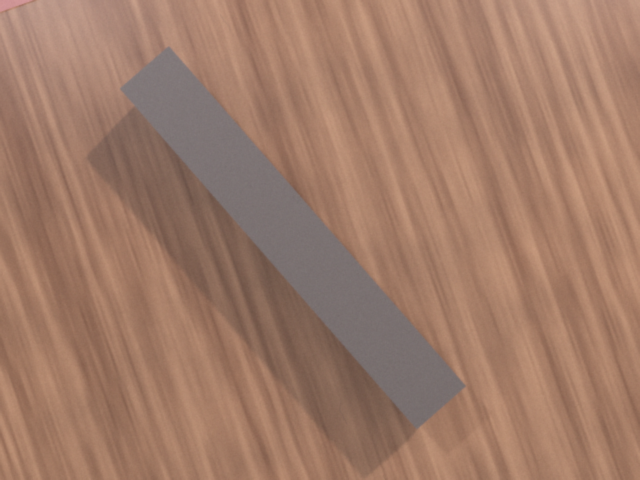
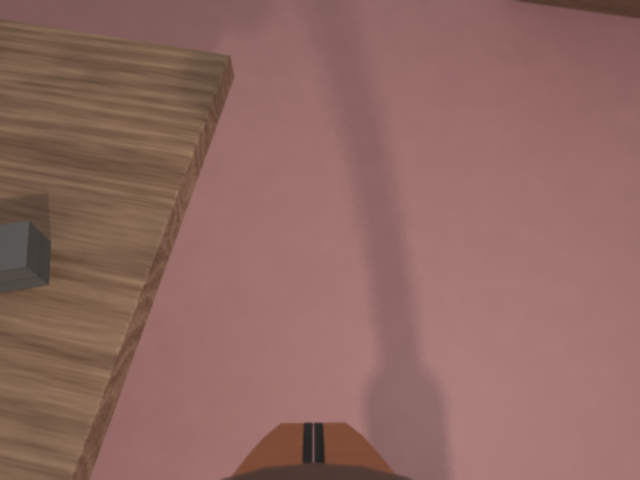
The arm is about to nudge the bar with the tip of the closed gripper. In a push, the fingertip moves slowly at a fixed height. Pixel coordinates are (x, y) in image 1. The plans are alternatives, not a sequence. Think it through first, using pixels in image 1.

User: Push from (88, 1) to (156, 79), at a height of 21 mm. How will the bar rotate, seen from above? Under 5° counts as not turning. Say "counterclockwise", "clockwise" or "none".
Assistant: Center of mass: (293, 237)
The line of the push goes through the center of mass.
That leaves almost no lever to turn it.
Answer: none

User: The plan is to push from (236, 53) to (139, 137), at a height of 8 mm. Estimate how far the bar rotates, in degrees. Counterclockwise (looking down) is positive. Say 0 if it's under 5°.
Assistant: Center of mass: (293, 237)
Looking along the push, its line passes 96 mm right of the center of mass.
Pushing on the right turns it counterclockwise.
Answer: 20

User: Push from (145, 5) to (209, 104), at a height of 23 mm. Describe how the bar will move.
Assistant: Center of mass: (293, 237)
Looking along the push, its line passes 1 mm left of the center of mass.
That leaves almost no lever to turn it.
Answer: It slides along with almost no turn.
